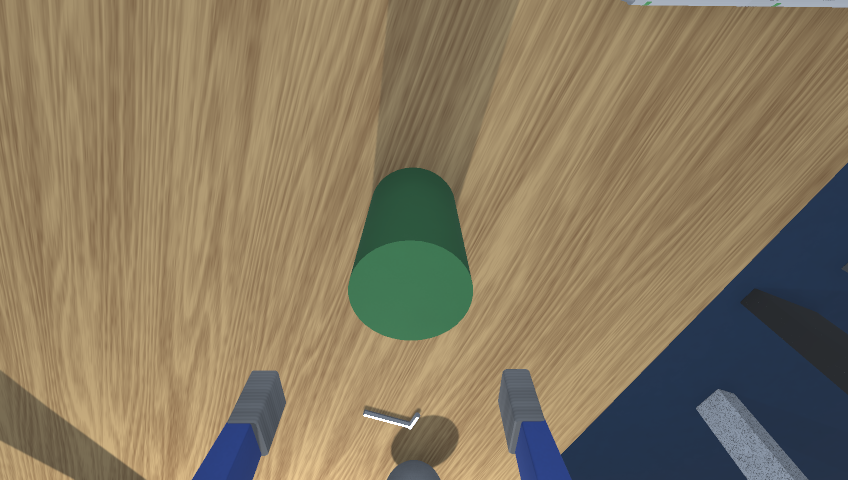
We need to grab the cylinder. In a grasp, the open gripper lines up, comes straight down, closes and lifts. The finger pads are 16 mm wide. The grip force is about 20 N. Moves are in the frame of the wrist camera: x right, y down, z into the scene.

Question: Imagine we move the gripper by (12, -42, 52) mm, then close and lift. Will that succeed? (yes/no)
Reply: yes

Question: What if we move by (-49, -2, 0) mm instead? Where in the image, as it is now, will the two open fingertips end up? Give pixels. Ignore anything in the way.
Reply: (153, 381) and (371, 379)

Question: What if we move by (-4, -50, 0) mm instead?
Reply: (272, 253) and (489, 253)
